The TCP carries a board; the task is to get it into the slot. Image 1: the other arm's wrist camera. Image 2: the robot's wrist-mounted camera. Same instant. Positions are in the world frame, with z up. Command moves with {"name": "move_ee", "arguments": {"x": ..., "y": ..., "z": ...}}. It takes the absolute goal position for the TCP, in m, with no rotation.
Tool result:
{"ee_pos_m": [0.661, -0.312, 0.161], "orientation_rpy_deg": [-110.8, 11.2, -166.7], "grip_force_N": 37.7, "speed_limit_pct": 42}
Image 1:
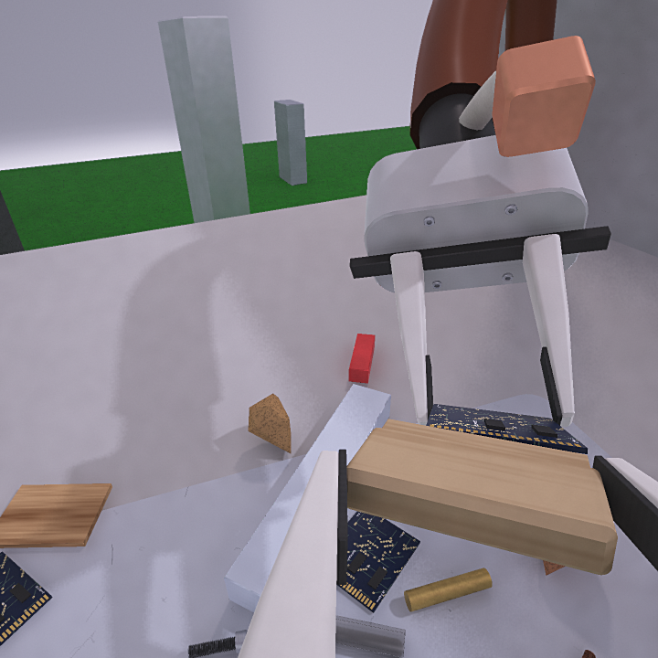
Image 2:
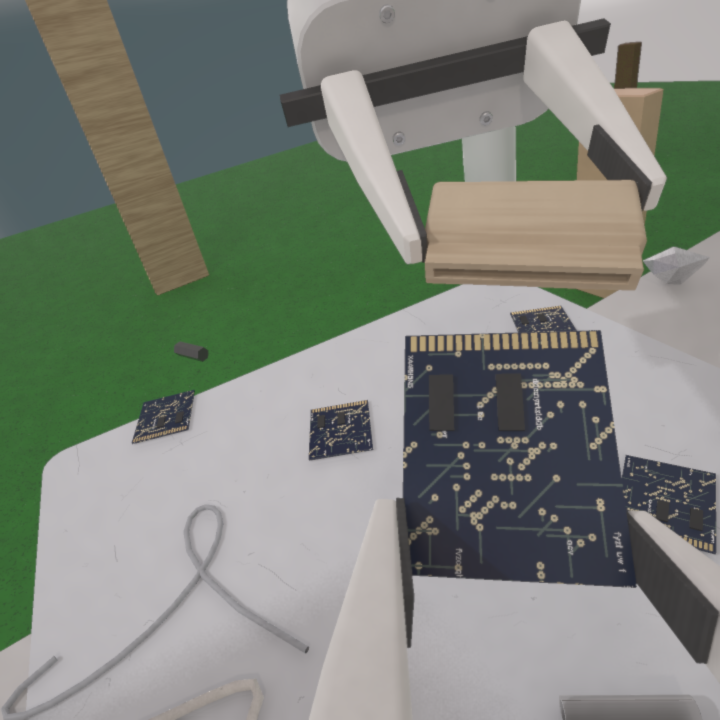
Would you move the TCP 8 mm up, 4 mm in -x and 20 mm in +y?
{"name": "move_ee", "arguments": {"x": 0.657, "y": -0.292, "z": 0.169}}
